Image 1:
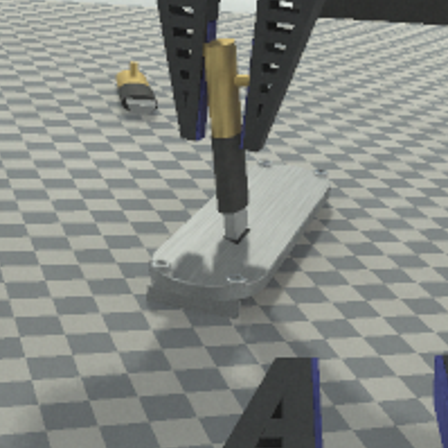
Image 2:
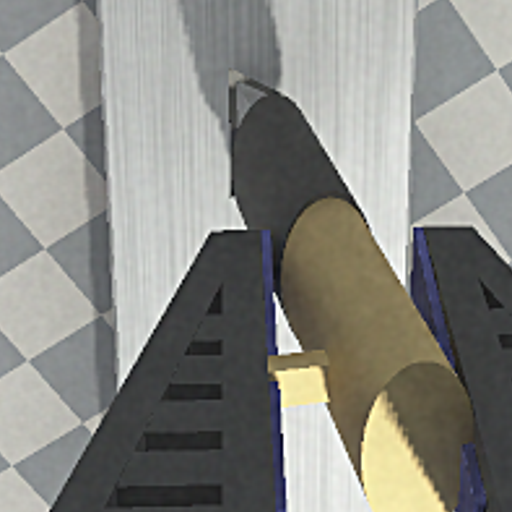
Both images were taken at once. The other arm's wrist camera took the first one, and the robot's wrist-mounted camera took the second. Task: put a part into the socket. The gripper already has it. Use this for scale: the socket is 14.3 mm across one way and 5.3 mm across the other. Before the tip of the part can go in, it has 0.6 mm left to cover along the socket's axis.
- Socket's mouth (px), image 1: (235, 234)
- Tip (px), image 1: (235, 233)
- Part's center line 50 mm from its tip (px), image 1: (220, 54)
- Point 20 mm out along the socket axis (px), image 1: (243, 166)
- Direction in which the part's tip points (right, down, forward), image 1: [0.06, 0.94, 0.33]
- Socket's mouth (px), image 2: (255, 133)
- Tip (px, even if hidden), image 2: (255, 133)
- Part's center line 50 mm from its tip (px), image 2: (404, 423)
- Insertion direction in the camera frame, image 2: [-0.02, -0.37, 0.93]
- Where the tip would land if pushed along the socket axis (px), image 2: (255, 131)
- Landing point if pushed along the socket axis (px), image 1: (235, 235)
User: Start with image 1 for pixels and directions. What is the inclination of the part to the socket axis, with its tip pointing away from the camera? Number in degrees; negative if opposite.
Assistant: -1
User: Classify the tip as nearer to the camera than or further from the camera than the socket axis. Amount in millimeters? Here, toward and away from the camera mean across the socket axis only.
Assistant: Nearer, 0.2 mm
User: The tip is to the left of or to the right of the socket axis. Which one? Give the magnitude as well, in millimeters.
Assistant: 0.0 mm
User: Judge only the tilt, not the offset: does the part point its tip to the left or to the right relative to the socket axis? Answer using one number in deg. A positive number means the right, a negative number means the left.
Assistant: 10
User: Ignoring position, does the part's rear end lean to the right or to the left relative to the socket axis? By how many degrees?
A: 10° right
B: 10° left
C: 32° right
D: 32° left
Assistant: B
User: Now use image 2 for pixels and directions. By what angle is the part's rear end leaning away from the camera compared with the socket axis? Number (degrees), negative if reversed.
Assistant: -1
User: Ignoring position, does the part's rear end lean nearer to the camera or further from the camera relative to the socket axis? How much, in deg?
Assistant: Nearer, 1°
